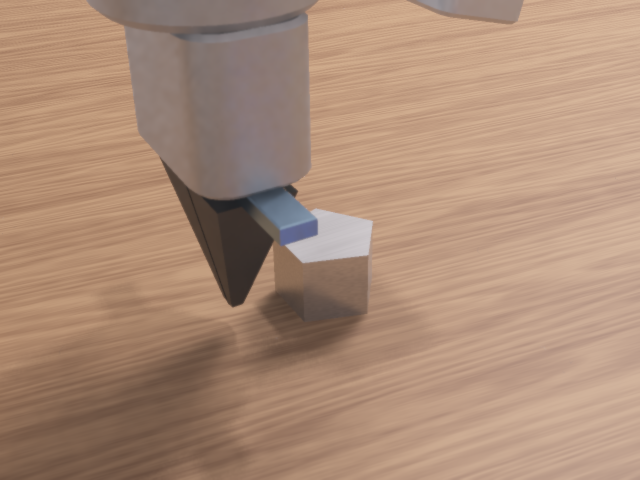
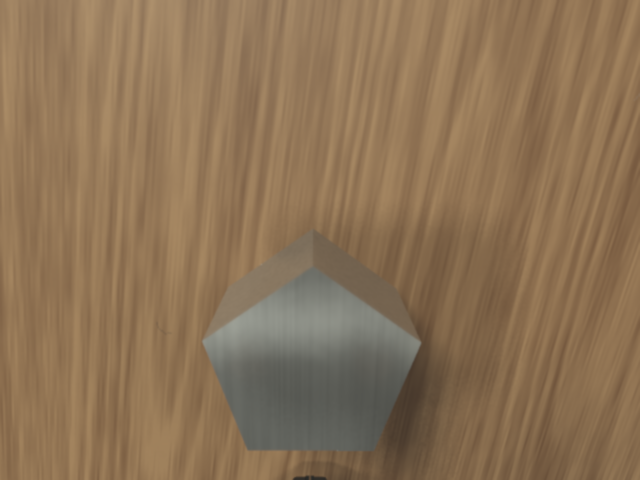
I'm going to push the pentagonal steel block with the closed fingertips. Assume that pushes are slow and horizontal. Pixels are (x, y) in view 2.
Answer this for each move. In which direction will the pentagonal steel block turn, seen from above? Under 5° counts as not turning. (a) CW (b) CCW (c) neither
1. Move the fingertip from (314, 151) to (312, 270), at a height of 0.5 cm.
c
